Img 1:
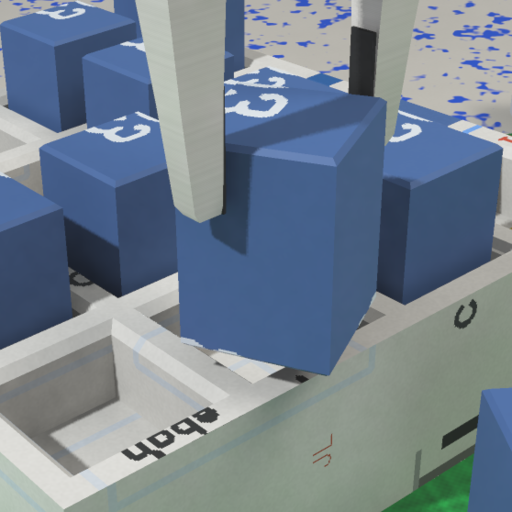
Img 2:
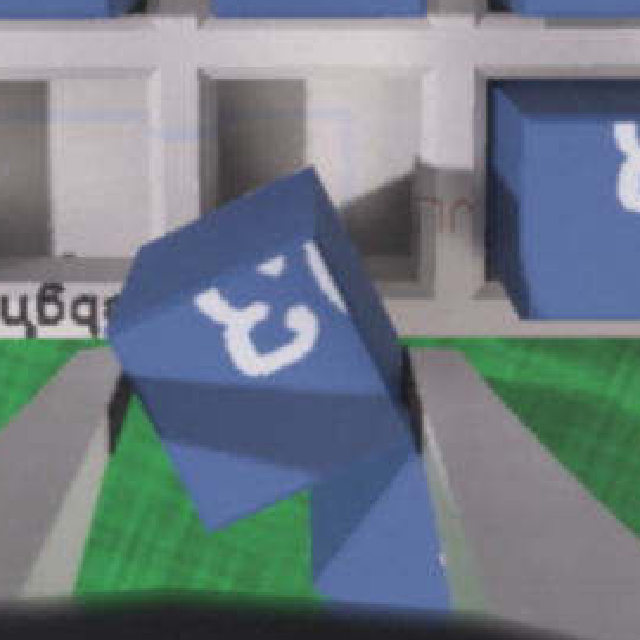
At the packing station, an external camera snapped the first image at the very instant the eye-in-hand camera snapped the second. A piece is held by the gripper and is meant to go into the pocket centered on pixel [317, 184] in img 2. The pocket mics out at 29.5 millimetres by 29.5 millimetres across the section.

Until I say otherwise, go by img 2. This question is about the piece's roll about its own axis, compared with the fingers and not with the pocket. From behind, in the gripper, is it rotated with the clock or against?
against
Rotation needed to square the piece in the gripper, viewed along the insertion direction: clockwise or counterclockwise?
Clockwise
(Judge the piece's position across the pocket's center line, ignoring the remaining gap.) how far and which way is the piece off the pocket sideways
6.7 mm left
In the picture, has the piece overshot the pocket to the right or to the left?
It has overshot to the left.
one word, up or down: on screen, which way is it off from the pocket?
down
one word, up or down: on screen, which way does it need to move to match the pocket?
up
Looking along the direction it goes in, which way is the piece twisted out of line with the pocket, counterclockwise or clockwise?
It's twisted 26° counterclockwise out of line.
